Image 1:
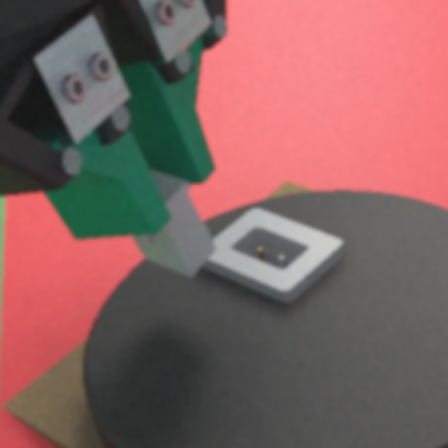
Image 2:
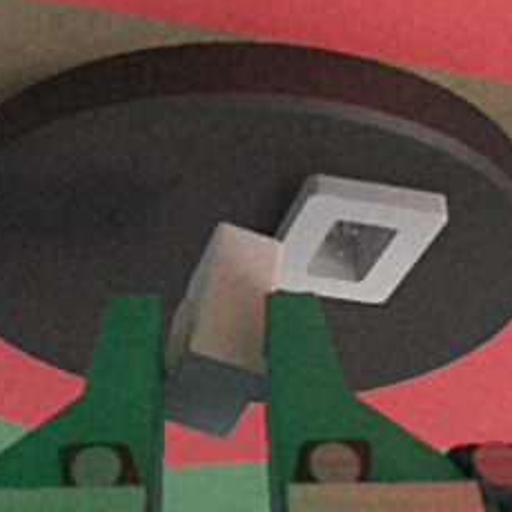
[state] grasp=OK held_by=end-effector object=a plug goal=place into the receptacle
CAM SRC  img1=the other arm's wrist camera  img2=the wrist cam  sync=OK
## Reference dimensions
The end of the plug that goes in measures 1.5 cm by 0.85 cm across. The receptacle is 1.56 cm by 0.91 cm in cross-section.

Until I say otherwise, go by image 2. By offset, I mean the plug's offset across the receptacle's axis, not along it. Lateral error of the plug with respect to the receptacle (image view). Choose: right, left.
Left

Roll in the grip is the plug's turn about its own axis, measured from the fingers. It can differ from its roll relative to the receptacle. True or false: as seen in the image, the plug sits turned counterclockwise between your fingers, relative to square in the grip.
False

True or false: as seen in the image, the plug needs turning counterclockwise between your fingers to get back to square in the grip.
True

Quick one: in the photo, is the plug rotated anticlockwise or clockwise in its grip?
It's rotated clockwise in its grip.

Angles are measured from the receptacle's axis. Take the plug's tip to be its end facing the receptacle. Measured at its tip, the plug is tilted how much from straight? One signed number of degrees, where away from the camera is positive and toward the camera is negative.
+7°

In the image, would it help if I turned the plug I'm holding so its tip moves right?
No

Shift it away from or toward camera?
Away

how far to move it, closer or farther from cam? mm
farther, 12 mm
